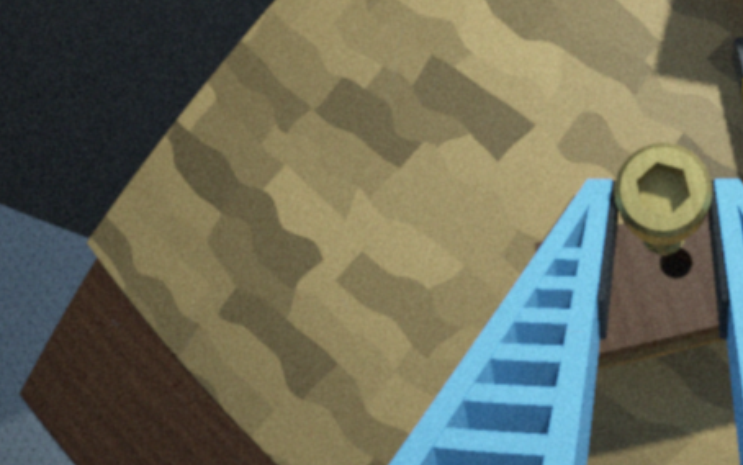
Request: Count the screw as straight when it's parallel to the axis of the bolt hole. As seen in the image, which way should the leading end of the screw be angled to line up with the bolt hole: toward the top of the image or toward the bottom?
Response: bottom

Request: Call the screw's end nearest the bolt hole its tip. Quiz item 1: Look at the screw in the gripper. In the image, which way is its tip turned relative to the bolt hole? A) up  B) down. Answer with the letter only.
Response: A

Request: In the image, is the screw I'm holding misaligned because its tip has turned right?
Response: No

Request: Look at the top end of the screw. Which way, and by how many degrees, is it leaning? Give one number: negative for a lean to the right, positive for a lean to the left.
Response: -1.7°

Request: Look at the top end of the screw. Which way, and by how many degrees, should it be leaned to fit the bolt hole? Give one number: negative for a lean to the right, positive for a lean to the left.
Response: +1.7°

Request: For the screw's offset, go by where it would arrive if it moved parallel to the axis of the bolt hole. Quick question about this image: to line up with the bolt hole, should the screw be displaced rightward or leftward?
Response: It should be displaced rightward.

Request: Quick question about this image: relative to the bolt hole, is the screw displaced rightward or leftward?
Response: It's displaced leftward.

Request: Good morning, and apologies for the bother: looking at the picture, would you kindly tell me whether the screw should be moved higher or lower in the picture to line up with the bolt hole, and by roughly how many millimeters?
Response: Higher, by 5.7 mm

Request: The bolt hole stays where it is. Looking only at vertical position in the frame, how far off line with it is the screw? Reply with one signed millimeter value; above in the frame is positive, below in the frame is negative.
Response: -5.7 mm
